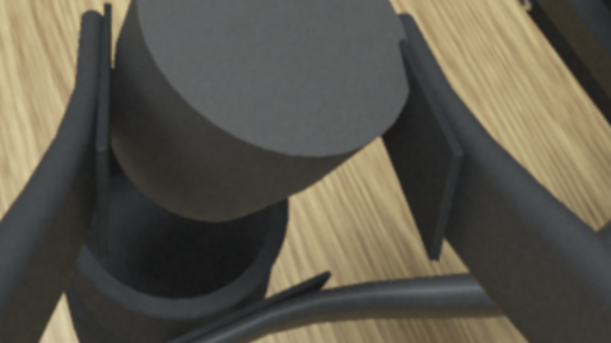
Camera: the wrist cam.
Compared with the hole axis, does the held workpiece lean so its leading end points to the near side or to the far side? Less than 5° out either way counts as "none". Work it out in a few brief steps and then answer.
Leading end at (198, 130)
20 mm back along its center line: (249, 59)
If it were straight, that would be at (209, 70)
The difference has a component of 21.4 px to the far side
At about 7.06 px/mm, that's 21.4 / 7.06 = 3.0 mm
Its back end leans asin(3.0 / 20) = 9° that way, so its leading end points to the near side
Final answer: near side

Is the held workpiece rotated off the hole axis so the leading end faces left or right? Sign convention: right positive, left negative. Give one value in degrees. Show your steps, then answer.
Leading end at (198, 130)
20 mm back along its center line: (249, 59)
If it were straight, that would be at (209, 70)
The difference has a component of 38.0 px right
At about 7.95 px/mm, that's 38.0 / 7.95 = 4.8 mm
Its back end leans asin(4.8 / 20) = 14° that way, so its leading end points left
Final answer: -14

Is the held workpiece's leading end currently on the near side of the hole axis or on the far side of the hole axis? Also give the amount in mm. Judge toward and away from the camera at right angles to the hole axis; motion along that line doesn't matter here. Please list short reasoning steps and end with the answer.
Leading end at (198, 130), hole at (172, 195)
Gap along the axis ≈ 25.7 mm
Pushed straight in, it lands at (187, 187)
Its miss has a component of 10.6 px to the far side
Scale that way ≈ 5.77 px/mm
Offset = 10.6 / 5.77 = 1.8 mm
Final answer: far side, 1.8 mm

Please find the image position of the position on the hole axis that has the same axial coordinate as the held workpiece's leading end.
(180, 139)
